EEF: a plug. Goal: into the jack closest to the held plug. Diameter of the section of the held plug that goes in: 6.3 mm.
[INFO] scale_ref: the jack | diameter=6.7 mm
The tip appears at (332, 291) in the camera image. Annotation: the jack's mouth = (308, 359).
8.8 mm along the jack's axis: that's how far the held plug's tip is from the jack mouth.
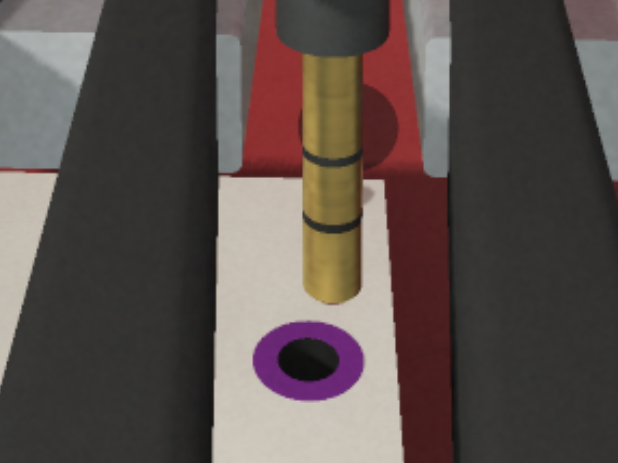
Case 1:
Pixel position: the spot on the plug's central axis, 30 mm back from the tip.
(332, 30)
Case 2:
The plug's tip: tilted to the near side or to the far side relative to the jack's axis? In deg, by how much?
0 degrees
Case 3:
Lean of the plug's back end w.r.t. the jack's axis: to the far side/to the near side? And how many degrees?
0 degrees
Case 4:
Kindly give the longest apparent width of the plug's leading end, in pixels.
41 px
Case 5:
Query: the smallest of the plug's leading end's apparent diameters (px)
27 px
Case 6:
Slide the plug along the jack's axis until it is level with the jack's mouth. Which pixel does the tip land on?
(332, 363)
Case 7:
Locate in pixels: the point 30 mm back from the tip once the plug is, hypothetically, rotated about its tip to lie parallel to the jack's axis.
(332, 30)
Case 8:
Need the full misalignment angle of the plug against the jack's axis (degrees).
0 degrees
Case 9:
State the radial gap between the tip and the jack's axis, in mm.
2.7 mm
